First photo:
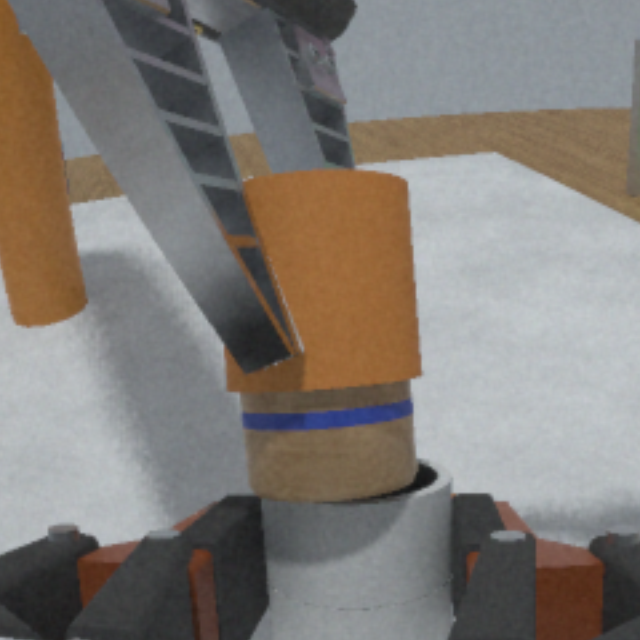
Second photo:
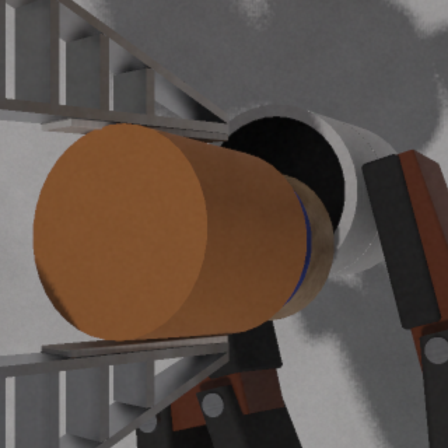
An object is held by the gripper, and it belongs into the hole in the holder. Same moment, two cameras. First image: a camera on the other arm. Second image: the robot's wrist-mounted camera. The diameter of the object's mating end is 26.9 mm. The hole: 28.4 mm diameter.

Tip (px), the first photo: (333, 484)
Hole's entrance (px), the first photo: (355, 476)
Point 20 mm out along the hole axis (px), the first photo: (352, 360)
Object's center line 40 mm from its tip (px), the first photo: (313, 231)
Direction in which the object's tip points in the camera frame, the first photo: [0.07, 1.00, 0.02]
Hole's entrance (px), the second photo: (272, 193)
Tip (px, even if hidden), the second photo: (270, 246)
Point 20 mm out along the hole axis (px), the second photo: (224, 188)
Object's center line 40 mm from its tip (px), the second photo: (141, 234)
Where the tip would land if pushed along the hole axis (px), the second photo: (273, 246)
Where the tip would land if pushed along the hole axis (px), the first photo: (333, 492)
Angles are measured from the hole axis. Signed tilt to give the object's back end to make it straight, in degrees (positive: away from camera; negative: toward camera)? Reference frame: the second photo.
-5°
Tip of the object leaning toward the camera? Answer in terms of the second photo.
Yes
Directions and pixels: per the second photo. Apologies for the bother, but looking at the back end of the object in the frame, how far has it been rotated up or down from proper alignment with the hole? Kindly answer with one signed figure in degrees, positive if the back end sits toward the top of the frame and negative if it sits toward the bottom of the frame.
+3°
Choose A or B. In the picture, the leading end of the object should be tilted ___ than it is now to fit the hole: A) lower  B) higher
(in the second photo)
B
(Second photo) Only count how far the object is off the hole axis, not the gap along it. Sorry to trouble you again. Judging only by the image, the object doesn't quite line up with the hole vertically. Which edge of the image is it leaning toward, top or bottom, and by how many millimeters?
Bottom, 9.9 mm
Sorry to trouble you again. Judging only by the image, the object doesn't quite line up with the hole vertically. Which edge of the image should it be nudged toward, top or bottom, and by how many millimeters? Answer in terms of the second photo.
Top, 9.9 mm
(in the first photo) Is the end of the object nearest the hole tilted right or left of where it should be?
right
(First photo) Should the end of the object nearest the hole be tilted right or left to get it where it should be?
left
